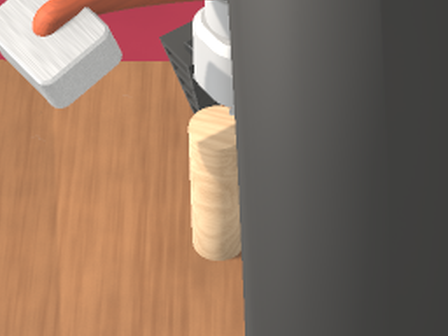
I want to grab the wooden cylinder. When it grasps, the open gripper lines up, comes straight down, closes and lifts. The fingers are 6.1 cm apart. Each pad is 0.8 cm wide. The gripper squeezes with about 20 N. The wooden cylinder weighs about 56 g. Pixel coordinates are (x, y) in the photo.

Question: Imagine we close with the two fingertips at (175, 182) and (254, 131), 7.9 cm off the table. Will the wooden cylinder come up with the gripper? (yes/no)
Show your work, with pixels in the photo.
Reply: Way in: clear.
The fingers overlap it by 2.7 cm from their tips.
Width at the pads: 3.3 cm
Once gripped, the pads press on it head-on.
Weight: about 56 g
Center of mass: (218, 186), 0.2 cm horizontally from the middle of where it's gripped
The pads can hold that.
Answer: yes
